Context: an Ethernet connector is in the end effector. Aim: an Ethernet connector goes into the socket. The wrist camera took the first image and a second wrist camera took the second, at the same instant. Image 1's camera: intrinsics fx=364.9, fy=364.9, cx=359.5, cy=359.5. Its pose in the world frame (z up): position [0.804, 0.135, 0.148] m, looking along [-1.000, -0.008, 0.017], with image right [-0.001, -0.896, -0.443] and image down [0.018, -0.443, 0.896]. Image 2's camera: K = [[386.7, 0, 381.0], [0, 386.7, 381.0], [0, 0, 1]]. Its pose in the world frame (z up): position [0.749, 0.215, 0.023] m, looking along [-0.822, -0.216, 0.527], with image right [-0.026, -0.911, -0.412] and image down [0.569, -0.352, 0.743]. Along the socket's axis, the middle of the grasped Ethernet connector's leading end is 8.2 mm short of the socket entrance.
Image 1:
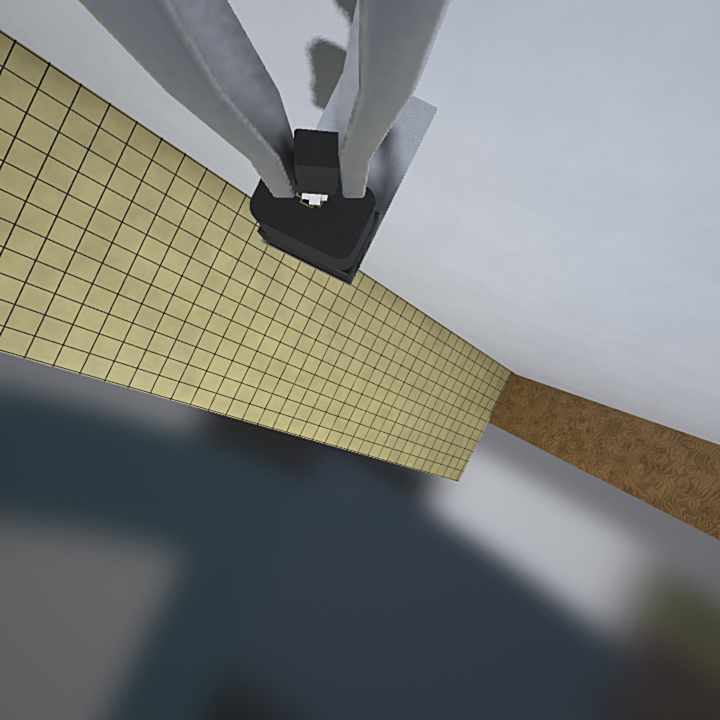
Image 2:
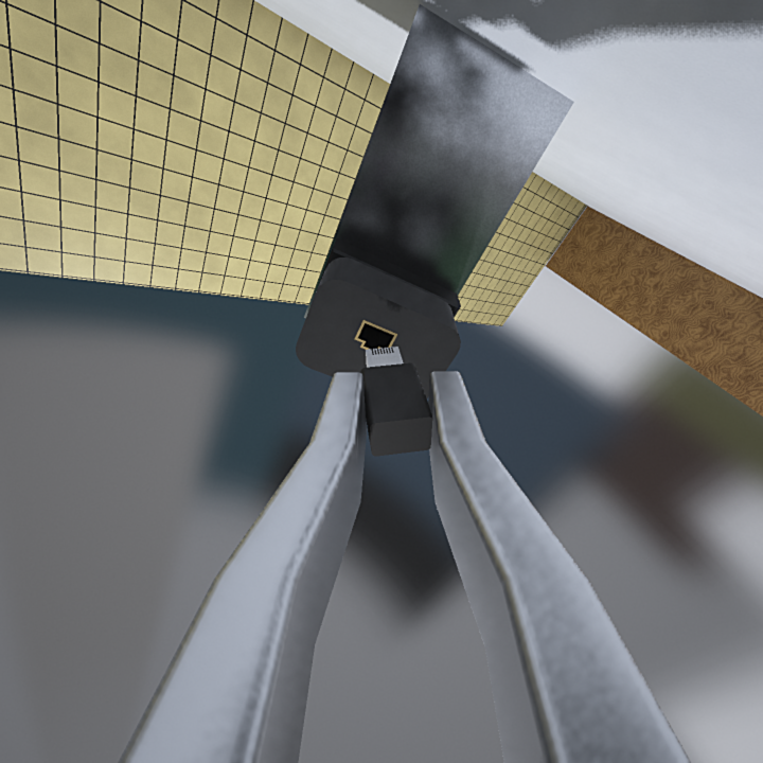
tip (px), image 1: x=314, y=192
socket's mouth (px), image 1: x=311, y=193
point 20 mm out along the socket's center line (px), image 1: x=305, y=173
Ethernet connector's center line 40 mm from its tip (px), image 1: x=318, y=150
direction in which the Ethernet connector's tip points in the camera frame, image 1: [-0.16, -0.06, 0.99]
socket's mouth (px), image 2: x=376, y=336
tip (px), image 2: x=381, y=355
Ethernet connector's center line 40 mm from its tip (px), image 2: x=401, y=434
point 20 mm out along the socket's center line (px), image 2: x=373, y=365
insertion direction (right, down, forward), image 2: [0.03, -0.57, 0.82]
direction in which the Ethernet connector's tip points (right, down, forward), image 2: [-0.13, -0.60, 0.79]
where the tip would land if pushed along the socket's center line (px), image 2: x=382, y=344
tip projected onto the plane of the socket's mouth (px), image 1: x=316, y=200
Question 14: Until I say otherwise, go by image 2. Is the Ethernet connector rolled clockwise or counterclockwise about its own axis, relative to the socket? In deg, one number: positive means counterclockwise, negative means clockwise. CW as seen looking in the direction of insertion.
26
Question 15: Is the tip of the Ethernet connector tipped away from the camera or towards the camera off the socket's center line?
towards
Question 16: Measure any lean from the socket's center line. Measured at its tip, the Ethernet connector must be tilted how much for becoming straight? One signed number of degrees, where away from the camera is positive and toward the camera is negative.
+2°
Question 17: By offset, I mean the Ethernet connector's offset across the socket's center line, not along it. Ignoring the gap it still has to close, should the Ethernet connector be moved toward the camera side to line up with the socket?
Yes
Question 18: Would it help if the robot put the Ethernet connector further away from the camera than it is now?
No
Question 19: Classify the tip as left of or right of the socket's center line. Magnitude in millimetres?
right, 3 mm
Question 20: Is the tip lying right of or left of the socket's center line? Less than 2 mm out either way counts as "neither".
right
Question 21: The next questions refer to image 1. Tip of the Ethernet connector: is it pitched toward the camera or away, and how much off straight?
Away, 5°
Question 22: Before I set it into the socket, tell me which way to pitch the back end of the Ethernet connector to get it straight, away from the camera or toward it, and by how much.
Away from the camera by 5°
